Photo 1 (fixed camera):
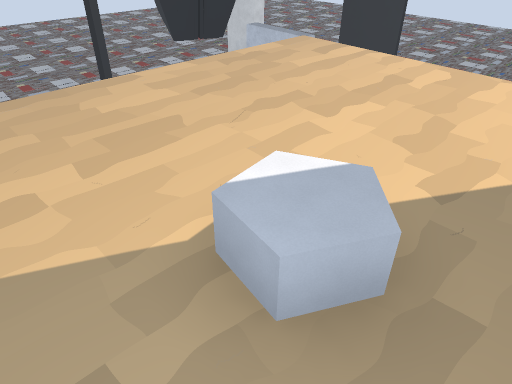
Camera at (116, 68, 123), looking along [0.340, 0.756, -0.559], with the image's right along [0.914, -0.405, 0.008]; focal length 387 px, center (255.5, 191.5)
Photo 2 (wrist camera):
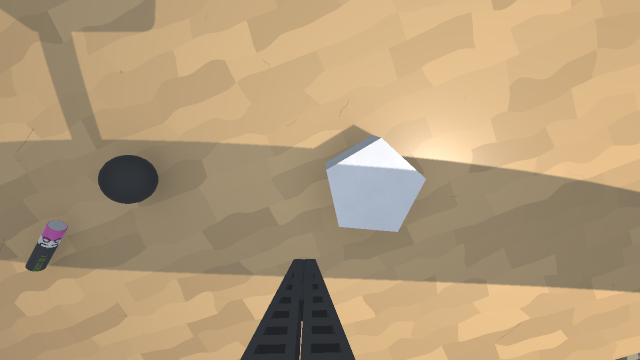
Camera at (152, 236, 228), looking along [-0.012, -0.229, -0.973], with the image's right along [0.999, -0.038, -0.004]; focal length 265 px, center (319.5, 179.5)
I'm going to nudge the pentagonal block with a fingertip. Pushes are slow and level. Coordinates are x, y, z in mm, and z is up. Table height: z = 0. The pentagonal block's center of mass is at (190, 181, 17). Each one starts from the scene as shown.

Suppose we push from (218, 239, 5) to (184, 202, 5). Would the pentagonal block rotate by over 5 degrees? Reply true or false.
true

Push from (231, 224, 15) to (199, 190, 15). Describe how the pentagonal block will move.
It slides along with almost no turn.

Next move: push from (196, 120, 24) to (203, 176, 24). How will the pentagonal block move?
It slides, and turns counterclockwise by about 25° (seen from above).

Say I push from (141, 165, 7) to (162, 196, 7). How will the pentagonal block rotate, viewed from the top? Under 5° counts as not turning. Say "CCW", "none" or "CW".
CW
